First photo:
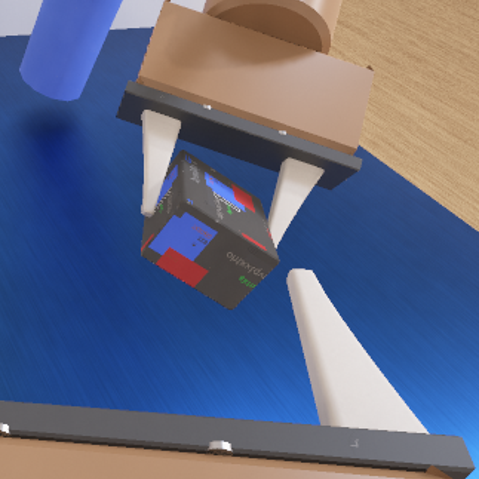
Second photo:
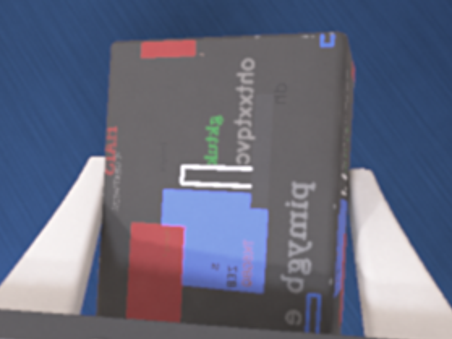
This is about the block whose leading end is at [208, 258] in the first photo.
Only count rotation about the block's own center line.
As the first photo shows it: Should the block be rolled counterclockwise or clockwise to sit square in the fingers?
counterclockwise
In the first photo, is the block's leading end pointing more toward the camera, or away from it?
toward
